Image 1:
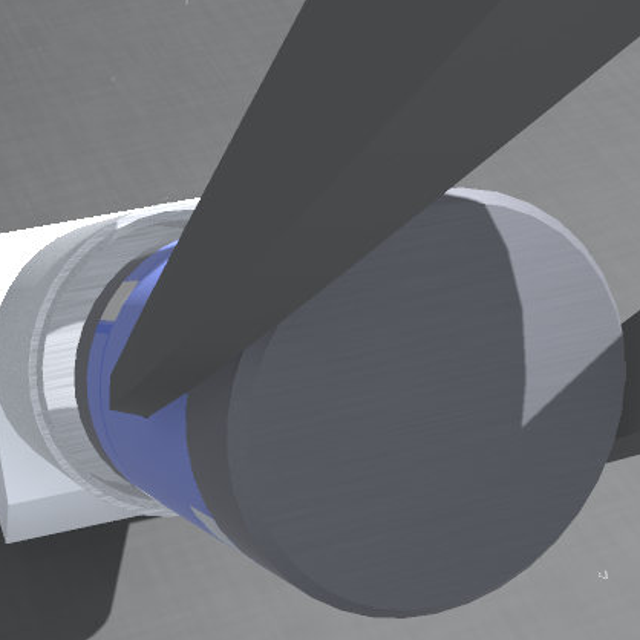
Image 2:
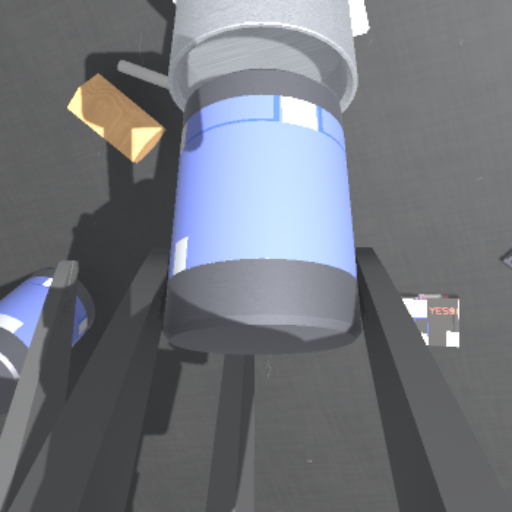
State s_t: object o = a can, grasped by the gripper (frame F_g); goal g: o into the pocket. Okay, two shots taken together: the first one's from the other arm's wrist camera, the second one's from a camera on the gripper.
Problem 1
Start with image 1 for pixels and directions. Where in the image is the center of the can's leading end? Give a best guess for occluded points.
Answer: (199, 370)

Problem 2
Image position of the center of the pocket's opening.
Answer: (180, 366)

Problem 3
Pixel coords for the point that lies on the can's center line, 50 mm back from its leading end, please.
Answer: (314, 393)

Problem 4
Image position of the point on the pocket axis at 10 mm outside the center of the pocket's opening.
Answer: (197, 369)

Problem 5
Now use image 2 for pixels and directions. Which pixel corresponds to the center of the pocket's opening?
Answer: (263, 91)

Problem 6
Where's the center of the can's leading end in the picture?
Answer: (263, 115)

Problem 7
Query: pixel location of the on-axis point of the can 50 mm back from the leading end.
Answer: (263, 238)

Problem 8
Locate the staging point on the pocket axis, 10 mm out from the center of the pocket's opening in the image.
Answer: (263, 111)

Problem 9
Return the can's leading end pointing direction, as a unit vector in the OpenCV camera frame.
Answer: [-0.01, -0.87, 0.49]

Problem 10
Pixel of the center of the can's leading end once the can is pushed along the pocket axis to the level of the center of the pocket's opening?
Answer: (263, 91)

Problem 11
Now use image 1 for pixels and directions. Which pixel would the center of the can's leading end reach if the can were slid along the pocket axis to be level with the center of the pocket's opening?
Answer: (180, 366)

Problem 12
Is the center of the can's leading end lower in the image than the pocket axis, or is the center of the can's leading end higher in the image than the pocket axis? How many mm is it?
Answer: 0 mm

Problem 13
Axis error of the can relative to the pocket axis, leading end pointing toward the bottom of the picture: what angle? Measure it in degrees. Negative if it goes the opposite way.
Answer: 0
